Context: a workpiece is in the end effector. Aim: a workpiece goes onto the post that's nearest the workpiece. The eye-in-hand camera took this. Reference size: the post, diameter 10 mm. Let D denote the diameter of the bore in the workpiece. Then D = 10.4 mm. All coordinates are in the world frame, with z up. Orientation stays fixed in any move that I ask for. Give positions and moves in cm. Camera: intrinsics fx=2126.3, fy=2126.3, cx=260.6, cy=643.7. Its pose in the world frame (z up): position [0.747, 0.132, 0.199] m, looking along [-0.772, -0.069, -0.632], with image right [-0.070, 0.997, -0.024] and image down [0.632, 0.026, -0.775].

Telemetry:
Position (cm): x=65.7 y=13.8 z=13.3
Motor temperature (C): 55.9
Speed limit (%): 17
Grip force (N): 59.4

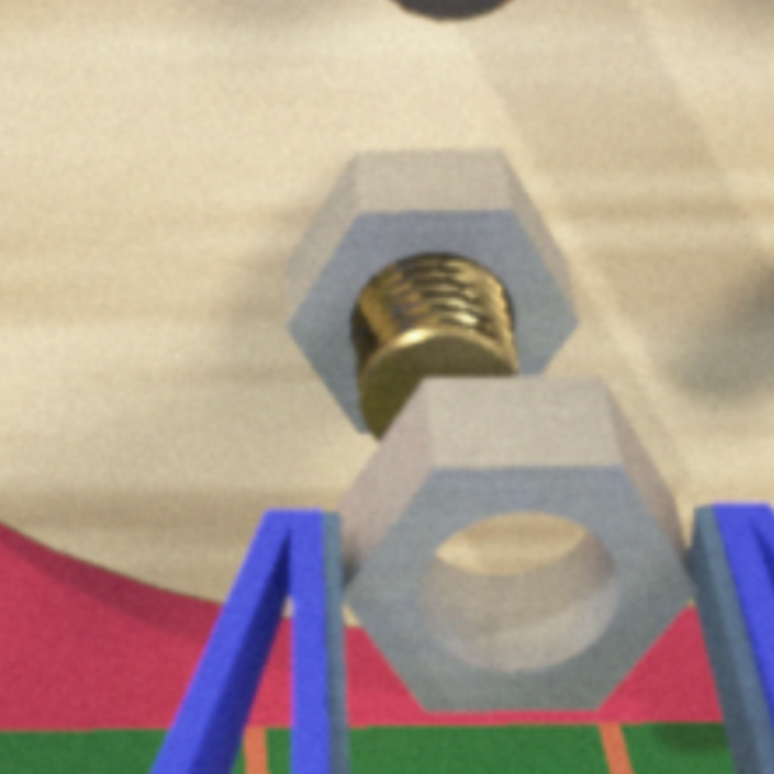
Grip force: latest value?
59.4 N
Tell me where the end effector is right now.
x=65.7 y=13.8 z=13.3
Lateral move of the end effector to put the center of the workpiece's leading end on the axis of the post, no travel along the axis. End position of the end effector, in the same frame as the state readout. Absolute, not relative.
x=65.7 y=13.5 z=13.2
